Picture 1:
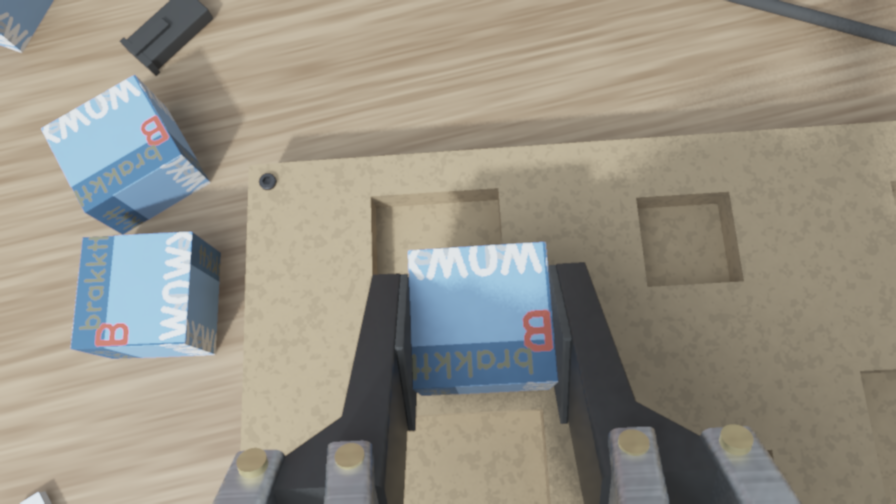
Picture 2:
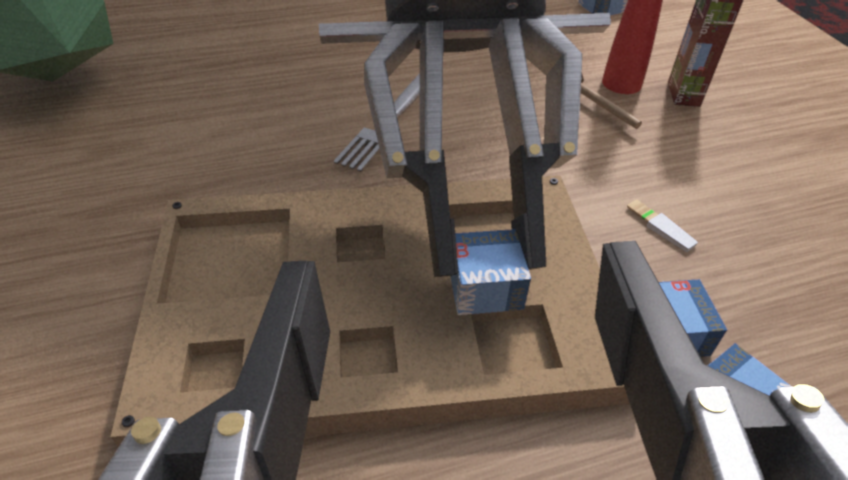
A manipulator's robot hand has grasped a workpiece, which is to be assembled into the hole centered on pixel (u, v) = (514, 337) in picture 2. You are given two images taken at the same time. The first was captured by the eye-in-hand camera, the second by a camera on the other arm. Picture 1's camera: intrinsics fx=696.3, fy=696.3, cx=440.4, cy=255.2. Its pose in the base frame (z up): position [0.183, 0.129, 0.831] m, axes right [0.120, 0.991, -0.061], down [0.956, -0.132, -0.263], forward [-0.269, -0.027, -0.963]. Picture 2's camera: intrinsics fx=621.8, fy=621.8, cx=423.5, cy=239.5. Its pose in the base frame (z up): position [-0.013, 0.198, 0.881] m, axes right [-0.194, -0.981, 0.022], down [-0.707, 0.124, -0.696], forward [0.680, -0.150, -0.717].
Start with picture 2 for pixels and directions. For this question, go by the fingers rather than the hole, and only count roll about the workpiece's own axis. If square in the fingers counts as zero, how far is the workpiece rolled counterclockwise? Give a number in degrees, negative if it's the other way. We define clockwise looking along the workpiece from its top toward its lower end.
0.0

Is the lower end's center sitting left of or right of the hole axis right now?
Left

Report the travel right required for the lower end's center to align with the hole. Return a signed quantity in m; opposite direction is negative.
+0.0169

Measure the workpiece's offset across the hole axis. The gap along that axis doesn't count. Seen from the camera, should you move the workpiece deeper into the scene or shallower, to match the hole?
Shallower

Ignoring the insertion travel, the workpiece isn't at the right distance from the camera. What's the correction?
Bring it closer to the camera.
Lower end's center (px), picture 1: [481, 329]
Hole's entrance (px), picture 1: [437, 253]
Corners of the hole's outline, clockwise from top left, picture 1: [370, 196], [498, 188], [507, 315], [373, 322]
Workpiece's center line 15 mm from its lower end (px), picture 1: [480, 318]
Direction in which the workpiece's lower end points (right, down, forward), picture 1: [0.06, 0.26, 0.96]
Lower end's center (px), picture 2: [484, 286]
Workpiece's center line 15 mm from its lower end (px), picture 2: [488, 264]
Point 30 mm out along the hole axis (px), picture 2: [524, 294]
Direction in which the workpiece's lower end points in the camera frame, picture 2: [-0.02, 0.70, 0.72]
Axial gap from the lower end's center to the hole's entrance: 0.0100 m
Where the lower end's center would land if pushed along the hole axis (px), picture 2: [482, 300]
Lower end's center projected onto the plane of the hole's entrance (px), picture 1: [481, 336]

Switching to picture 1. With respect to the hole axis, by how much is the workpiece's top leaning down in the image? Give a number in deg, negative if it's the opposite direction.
0.0
